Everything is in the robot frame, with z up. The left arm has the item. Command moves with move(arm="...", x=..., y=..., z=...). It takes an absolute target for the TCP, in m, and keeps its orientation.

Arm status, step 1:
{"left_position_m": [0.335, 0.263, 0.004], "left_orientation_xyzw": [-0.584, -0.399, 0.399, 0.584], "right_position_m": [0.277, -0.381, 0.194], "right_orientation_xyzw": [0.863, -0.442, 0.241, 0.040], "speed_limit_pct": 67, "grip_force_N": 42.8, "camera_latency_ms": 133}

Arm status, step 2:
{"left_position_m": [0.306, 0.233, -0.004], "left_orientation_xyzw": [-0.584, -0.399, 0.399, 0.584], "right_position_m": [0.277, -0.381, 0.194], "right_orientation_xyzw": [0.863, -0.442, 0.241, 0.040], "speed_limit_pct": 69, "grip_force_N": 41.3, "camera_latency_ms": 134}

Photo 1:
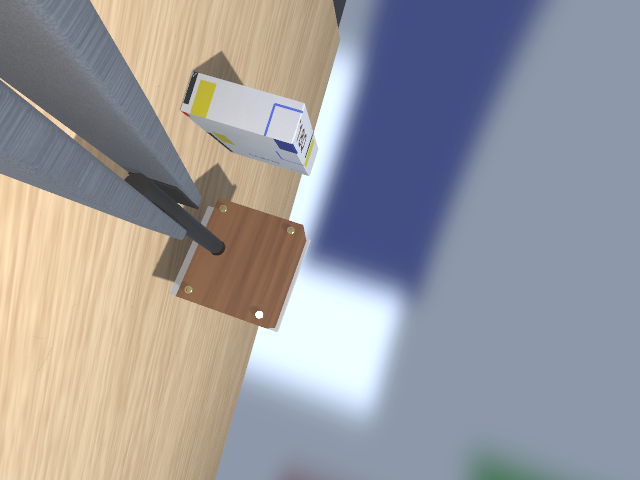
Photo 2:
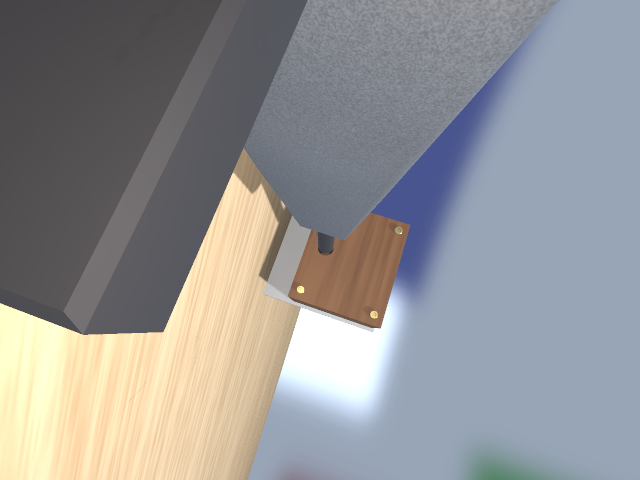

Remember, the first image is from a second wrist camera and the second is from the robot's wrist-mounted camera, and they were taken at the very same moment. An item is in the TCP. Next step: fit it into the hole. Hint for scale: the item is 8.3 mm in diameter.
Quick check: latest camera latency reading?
134 ms

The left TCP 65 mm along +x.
move(arm="left", x=0.371, y=0.233, z=-0.004)
